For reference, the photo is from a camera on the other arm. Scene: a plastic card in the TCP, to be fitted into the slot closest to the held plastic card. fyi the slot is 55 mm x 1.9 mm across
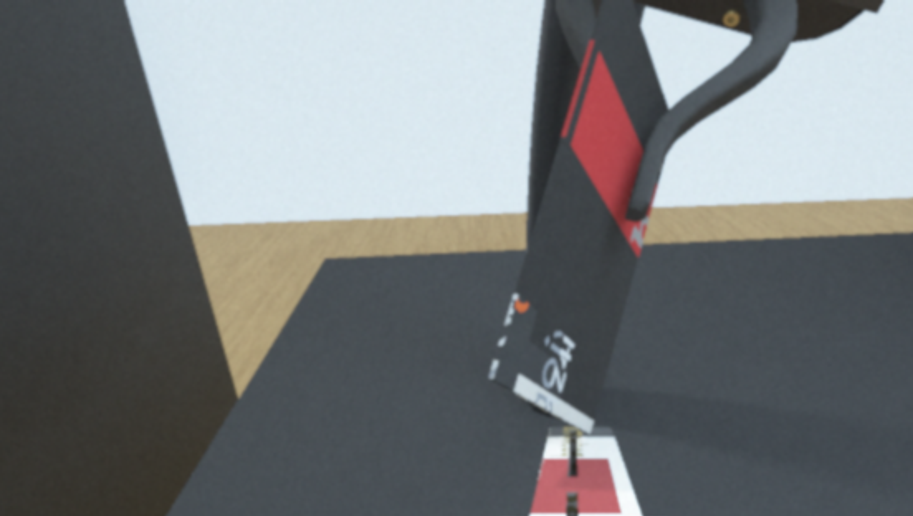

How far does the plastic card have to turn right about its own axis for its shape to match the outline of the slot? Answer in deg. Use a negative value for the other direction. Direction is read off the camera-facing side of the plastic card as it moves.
22.4
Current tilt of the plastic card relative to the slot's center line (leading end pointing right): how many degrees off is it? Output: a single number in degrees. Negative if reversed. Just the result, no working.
-15.8
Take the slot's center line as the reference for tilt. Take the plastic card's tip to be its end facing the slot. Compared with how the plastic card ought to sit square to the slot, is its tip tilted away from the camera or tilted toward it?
Toward it
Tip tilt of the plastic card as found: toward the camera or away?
As found, the tip is tilted 14.2° toward the camera.
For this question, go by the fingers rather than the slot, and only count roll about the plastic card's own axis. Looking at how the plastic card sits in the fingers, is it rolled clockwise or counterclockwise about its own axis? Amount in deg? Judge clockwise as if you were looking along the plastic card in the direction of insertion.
22.4° clockwise
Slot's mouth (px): (573, 449)
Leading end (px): (547, 411)
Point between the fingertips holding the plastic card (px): (616, 210)
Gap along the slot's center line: 8.9 mm
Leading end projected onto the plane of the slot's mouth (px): (547, 452)
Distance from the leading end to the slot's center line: 6.8 mm
